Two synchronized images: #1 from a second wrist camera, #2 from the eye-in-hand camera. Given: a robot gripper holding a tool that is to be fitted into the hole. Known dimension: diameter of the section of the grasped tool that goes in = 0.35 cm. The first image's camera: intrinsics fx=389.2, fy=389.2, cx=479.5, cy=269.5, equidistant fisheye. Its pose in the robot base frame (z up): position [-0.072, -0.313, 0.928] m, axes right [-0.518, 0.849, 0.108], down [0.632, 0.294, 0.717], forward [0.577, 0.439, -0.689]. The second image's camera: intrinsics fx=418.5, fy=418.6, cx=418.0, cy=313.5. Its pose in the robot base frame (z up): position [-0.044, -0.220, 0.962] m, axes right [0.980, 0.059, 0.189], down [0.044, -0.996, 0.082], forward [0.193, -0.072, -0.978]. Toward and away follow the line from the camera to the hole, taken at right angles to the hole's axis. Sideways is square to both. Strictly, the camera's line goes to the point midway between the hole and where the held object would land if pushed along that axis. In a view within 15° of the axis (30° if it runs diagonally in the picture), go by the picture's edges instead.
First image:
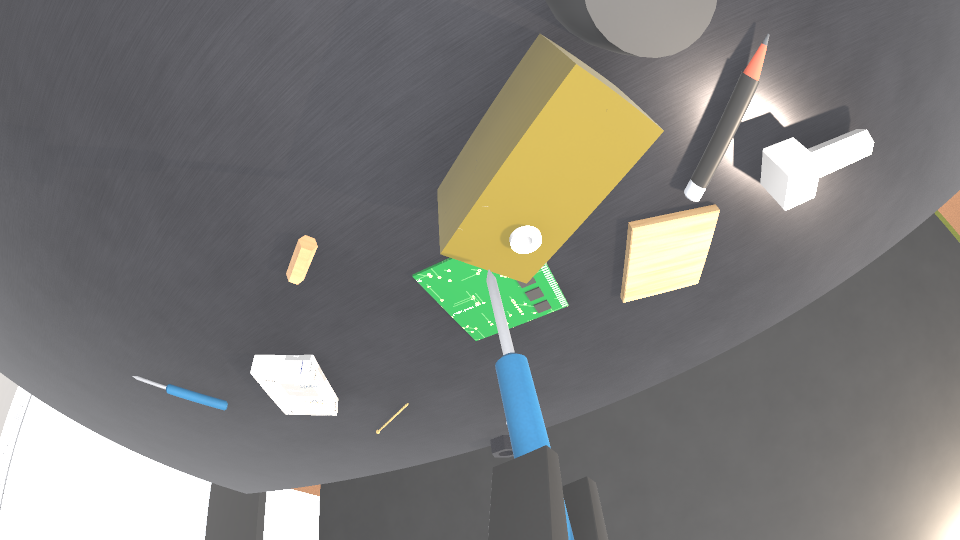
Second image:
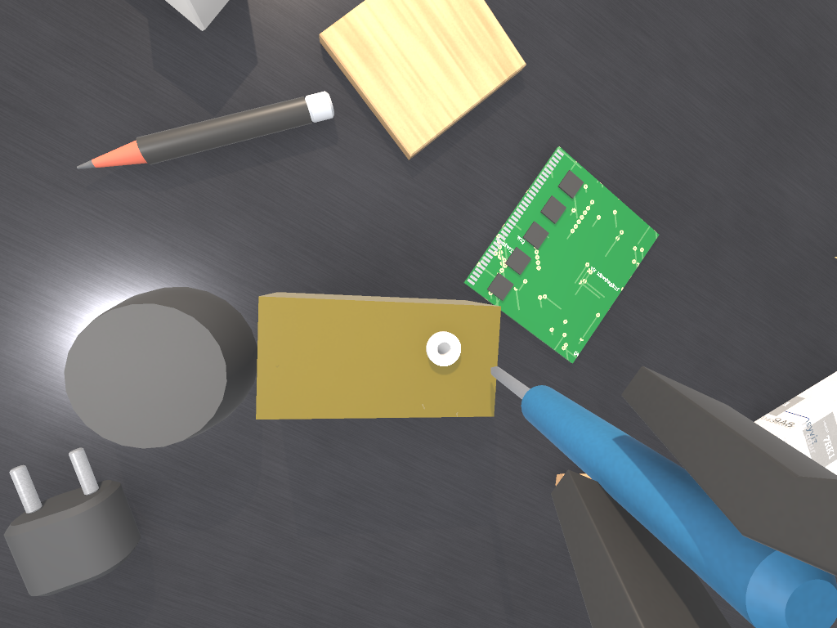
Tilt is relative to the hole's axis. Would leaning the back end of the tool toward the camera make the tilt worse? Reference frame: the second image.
Yes
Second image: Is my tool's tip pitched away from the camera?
Yes.
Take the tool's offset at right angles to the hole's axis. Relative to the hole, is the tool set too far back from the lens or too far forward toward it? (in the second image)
Too far back from the lens, 17.2 mm.
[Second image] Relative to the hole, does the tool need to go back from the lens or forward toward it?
Forward toward the lens, 17.2 mm.
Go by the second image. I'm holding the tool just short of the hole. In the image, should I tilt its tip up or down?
Down
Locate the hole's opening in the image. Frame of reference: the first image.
(526, 242)
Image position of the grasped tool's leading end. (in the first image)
(488, 270)
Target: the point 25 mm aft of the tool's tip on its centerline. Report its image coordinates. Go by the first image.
(501, 321)
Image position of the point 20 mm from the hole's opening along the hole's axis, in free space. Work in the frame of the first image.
(538, 283)
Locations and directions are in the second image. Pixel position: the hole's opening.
(444, 349)
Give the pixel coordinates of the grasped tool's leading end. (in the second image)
(491, 368)
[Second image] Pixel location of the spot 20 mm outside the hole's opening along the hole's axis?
(461, 360)
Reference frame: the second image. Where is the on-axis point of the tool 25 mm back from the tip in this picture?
(516, 387)
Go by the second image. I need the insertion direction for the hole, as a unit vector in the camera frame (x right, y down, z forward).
[-0.19, -0.08, 0.98]
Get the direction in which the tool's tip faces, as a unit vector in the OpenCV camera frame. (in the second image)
[-0.11, -0.08, 0.99]
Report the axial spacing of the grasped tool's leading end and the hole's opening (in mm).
1.6
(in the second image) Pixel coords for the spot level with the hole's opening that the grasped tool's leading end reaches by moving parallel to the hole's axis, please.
(489, 367)
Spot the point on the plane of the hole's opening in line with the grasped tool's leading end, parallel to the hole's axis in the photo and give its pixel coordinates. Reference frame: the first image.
(488, 266)
